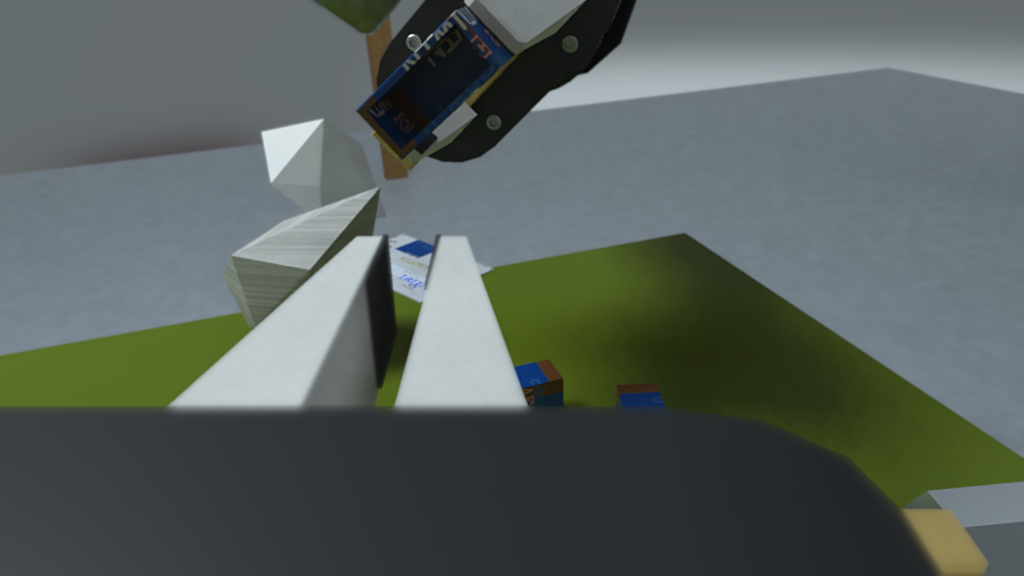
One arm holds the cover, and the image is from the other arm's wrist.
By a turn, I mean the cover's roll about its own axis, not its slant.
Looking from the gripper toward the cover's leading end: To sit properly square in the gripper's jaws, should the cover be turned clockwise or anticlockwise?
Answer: clockwise
